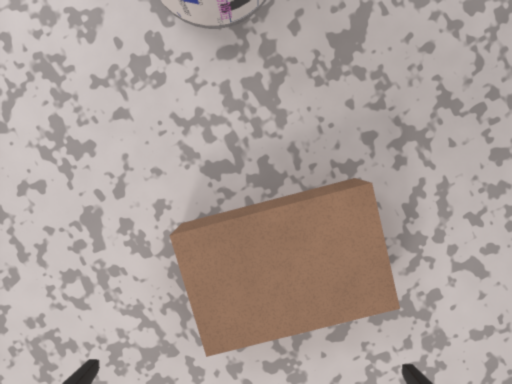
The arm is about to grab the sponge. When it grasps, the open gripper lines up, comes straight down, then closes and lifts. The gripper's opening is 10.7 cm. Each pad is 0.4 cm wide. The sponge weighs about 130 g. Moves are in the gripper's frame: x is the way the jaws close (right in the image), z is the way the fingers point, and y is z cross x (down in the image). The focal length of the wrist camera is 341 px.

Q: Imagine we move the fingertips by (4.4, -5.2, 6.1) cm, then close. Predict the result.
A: It slips out as the fingers close.
